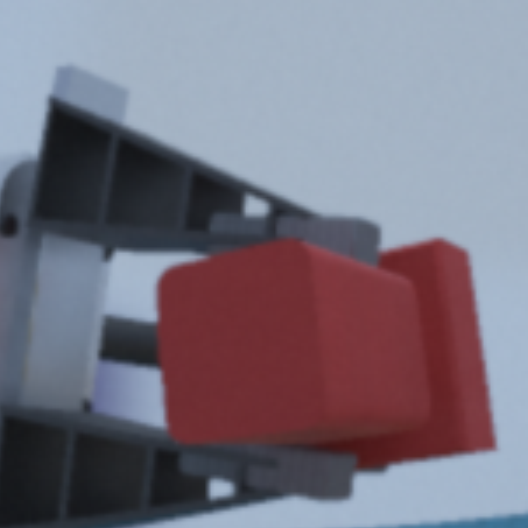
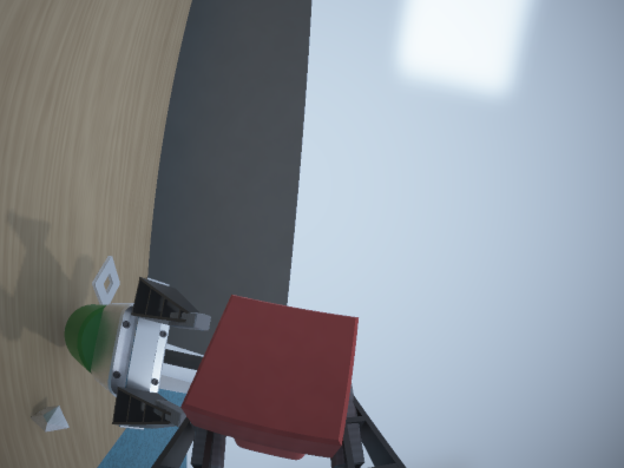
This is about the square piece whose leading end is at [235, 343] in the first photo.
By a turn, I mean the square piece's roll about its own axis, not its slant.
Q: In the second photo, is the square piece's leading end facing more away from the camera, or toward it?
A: away
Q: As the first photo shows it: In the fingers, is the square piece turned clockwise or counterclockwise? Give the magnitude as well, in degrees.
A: counterclockwise, 14°
